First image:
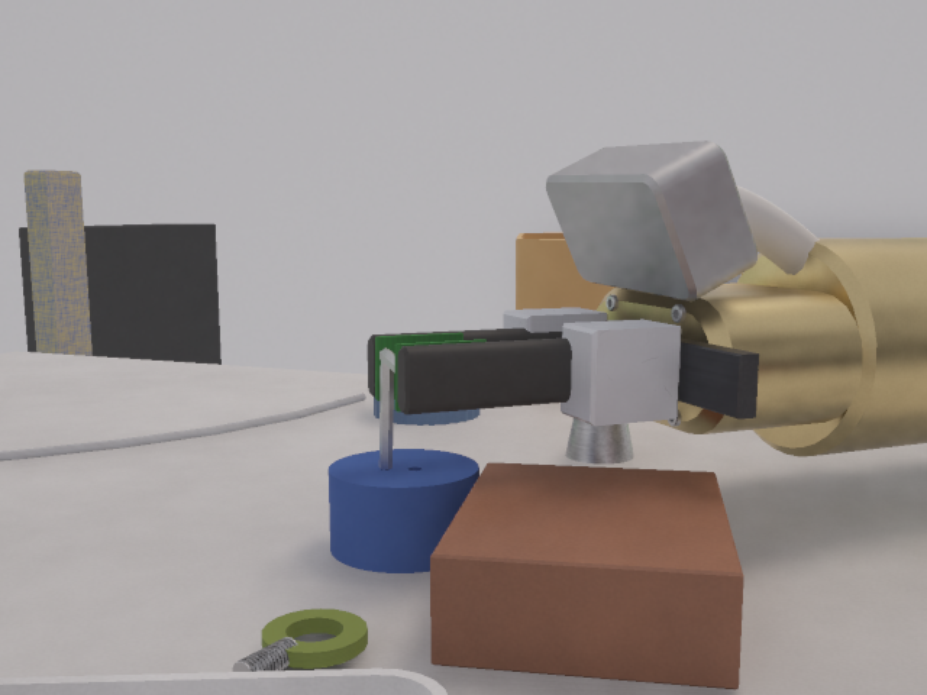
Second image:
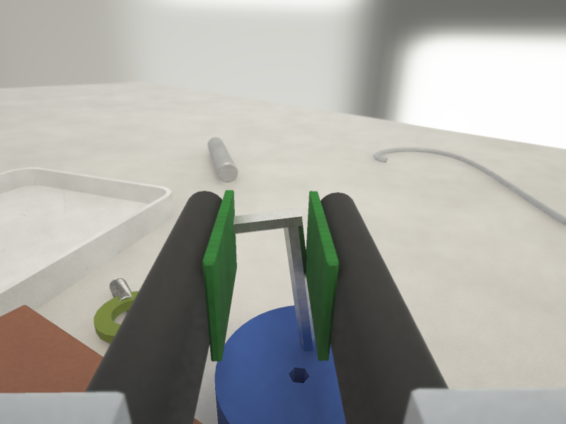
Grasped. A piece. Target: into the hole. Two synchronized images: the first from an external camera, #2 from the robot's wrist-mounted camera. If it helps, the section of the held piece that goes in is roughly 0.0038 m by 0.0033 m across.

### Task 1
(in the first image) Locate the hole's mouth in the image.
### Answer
(415, 468)

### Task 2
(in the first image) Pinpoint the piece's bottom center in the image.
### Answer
(385, 468)

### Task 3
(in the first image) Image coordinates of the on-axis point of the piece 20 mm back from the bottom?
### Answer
(386, 399)

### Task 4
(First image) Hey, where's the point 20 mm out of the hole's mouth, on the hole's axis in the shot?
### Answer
(414, 397)

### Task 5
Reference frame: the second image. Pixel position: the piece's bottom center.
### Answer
(308, 346)

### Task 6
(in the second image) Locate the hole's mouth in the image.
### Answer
(298, 375)

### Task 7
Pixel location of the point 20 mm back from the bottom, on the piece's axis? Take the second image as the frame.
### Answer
(299, 271)

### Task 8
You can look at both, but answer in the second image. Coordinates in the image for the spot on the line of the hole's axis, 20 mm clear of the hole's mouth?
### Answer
(303, 296)

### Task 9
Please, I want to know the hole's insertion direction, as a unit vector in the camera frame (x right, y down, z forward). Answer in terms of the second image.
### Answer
[-0.03, 0.90, 0.43]

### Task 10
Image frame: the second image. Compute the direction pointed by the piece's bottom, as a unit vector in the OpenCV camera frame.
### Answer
[0.12, 0.90, 0.41]

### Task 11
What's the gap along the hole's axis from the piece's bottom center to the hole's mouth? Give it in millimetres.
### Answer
0 mm

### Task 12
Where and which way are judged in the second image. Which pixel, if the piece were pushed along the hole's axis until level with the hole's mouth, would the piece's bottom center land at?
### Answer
(308, 347)

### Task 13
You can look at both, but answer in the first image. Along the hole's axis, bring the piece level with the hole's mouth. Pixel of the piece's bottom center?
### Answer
(385, 469)

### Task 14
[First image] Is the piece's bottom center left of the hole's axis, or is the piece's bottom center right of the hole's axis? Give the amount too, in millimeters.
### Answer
8 mm left

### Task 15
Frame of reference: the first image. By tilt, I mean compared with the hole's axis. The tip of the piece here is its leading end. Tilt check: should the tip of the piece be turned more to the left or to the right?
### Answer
right

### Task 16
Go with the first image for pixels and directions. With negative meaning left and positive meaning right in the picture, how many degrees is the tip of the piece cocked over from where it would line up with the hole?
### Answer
-1.9°

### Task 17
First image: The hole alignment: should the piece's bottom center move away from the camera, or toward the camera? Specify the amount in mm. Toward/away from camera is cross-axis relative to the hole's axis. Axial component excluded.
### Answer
0 mm

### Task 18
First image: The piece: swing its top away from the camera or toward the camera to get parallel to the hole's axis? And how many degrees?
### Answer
8.4° away

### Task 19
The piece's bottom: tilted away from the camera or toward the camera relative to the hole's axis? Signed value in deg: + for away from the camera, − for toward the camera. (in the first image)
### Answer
8.4

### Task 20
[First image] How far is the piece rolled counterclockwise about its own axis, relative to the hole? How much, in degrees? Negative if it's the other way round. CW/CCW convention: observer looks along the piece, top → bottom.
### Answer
7.9

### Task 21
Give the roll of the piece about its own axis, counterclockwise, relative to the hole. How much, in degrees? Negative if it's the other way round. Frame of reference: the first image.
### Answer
7.9
